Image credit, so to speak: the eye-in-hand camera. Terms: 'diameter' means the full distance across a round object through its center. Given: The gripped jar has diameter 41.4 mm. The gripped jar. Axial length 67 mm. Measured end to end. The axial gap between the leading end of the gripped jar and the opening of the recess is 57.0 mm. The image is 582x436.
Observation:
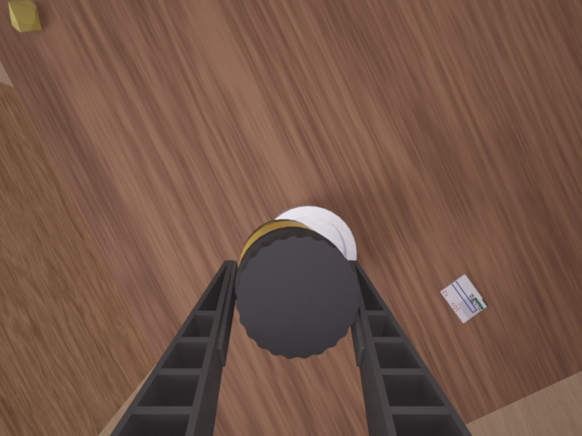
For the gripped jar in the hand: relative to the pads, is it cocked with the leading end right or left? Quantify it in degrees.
5.3 degrees left
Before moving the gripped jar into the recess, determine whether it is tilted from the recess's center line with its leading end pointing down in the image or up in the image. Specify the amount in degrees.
0.6 degrees up
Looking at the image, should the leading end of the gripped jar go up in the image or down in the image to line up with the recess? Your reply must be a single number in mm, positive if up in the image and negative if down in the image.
-5.9
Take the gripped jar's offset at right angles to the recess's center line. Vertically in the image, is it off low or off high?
High
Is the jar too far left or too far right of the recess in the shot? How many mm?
Left, 15.0 mm
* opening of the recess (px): (308, 254)
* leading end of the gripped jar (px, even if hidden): (283, 260)
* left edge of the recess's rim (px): (269, 254)
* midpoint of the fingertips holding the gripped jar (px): (291, 269)
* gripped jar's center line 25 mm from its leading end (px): (287, 270)
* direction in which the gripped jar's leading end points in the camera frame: [-0.09, -0.06, 0.99]
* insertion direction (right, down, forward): [0.00, -0.05, 1.00]
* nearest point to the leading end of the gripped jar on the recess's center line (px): (313, 272)
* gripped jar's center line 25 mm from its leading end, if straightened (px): (282, 270)
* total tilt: 5.3 degrees
